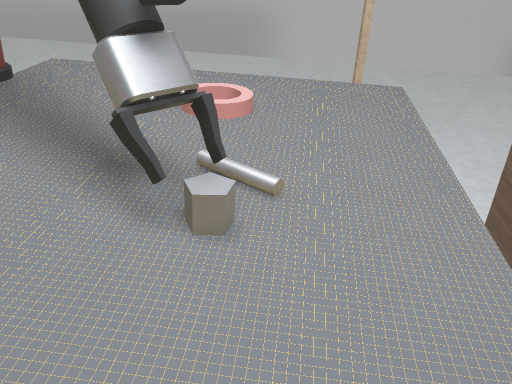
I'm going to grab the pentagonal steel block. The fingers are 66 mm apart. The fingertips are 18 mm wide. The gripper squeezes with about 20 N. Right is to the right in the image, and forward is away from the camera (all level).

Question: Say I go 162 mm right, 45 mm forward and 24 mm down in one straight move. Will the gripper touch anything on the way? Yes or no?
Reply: Yes
